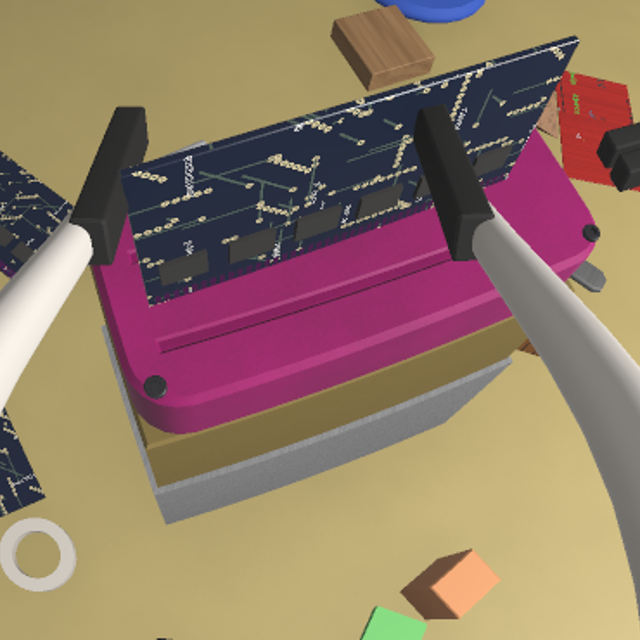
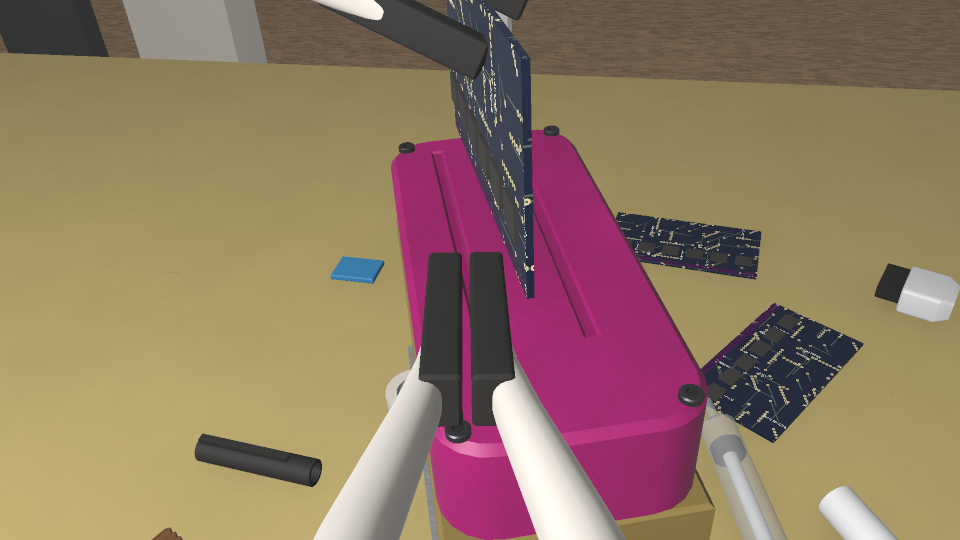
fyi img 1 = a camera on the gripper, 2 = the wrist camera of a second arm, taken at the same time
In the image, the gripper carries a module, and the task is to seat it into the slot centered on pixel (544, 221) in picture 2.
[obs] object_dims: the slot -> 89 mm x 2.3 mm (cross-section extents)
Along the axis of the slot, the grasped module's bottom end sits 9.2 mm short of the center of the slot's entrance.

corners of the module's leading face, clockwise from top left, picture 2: (457, 129), (462, 128), (532, 292), (524, 293)
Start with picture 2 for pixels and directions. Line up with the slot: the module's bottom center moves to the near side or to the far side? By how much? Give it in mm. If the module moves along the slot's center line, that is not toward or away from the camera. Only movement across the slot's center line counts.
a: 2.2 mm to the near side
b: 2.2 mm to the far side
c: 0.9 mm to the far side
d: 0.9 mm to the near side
b
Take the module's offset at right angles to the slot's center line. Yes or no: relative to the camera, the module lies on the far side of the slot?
No
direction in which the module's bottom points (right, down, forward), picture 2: [0.05, 0.83, 0.56]
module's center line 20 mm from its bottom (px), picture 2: (483, 120)
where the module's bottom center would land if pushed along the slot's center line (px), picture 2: (489, 227)
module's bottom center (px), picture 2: (487, 196)
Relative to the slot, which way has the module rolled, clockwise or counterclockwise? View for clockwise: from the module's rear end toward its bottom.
counterclockwise
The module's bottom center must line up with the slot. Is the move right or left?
right
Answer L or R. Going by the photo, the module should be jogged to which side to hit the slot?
R
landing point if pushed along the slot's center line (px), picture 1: (334, 257)
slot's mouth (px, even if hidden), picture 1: (312, 207)
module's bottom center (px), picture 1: (341, 237)
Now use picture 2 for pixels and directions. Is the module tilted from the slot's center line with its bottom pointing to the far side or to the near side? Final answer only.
near side
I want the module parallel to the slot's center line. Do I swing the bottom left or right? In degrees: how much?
0°
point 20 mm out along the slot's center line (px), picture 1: (325, 159)
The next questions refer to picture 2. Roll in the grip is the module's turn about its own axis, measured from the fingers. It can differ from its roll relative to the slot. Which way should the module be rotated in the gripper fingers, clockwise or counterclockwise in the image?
Clockwise
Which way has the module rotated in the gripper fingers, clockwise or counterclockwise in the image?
Counterclockwise
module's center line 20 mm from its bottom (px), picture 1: (355, 189)
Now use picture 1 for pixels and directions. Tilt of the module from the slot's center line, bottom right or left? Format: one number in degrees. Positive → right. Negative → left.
+2
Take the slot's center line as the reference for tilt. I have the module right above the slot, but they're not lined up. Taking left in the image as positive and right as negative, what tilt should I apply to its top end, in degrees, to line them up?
-2°
